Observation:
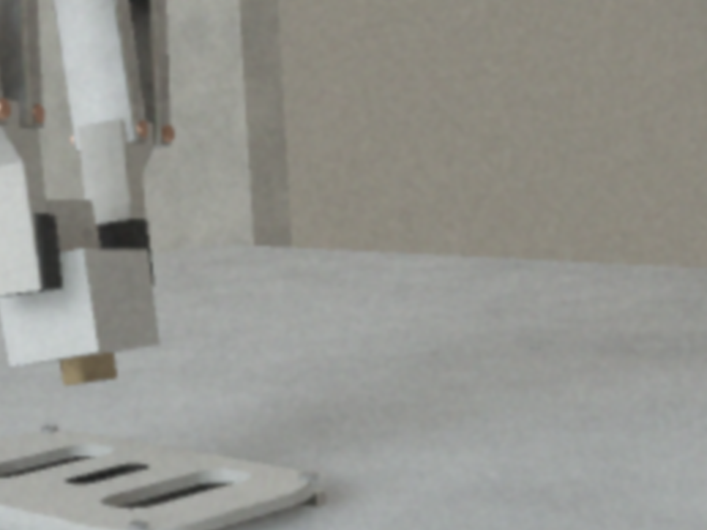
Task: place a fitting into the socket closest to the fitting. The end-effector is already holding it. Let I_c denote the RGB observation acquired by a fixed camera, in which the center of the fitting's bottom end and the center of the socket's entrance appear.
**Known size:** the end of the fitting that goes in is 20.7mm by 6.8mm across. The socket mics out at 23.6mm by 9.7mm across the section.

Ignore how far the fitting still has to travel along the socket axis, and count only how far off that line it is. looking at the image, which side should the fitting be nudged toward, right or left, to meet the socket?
right

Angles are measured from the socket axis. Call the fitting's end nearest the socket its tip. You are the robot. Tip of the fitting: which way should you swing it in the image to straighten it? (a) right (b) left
b

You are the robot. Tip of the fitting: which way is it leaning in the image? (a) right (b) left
a

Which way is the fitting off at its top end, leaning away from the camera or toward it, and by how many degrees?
Away from the camera, 11°

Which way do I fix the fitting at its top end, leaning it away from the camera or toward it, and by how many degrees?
Toward the camera, 11°

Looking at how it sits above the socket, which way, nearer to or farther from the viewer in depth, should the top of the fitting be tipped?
Toward the viewer
